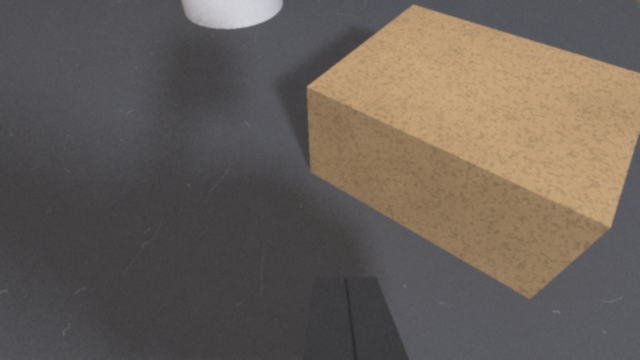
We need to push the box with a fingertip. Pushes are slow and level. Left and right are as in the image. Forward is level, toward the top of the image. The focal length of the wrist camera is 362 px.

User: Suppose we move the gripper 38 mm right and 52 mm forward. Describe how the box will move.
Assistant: It slides along with almost no turn.
